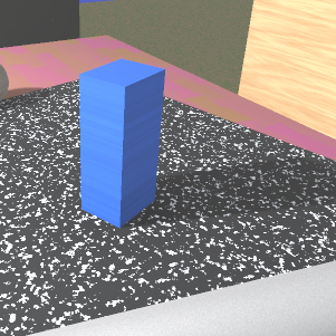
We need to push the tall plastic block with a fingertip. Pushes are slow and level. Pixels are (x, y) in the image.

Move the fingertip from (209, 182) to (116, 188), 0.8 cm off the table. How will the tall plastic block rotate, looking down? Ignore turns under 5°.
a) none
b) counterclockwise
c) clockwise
b
